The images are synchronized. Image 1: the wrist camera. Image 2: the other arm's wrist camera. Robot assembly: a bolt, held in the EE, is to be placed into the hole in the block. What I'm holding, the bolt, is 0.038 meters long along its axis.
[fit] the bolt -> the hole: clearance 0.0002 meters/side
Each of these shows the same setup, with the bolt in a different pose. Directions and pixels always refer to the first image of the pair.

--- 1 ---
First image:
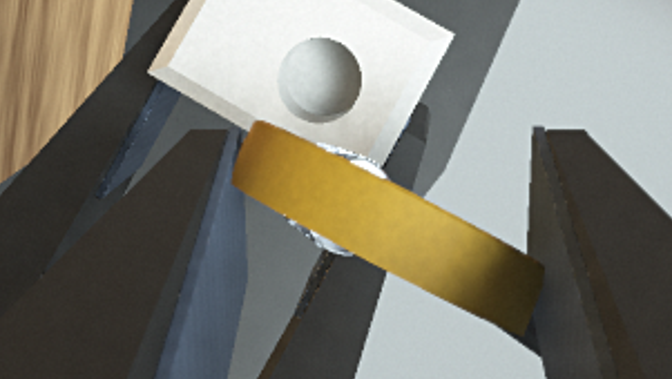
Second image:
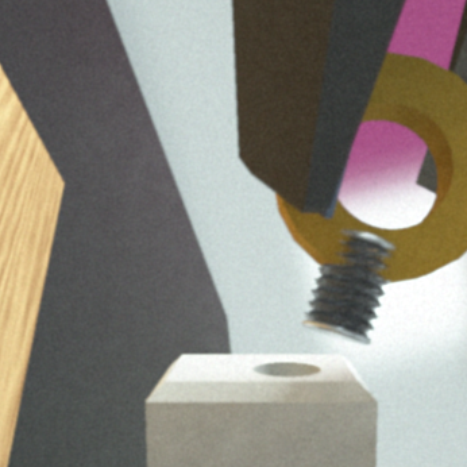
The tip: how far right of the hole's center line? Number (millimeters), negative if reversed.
0
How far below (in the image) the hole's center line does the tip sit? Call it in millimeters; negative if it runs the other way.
12
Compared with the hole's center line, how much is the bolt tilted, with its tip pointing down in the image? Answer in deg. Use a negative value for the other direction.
1
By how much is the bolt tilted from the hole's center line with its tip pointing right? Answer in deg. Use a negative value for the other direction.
-21
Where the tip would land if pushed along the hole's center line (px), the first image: [321, 177]

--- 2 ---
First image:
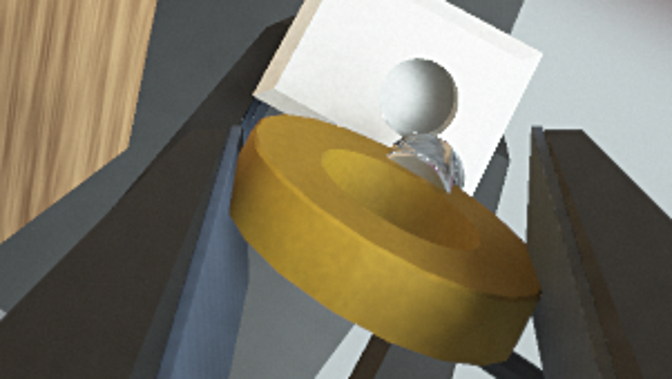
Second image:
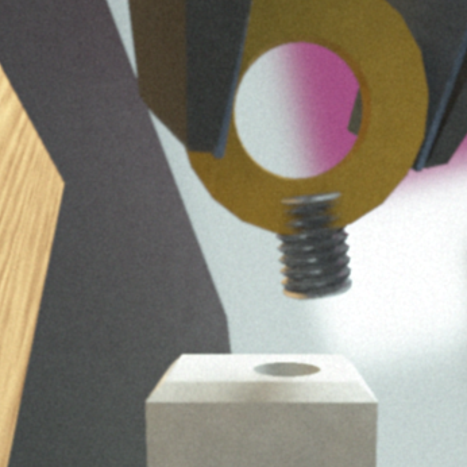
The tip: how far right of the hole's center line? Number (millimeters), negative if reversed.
0
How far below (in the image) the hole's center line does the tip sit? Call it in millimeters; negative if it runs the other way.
8
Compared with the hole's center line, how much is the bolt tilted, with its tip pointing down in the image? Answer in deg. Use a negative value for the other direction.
-5
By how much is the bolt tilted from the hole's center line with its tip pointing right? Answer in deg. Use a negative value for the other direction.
11
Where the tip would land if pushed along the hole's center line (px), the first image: [419, 163]
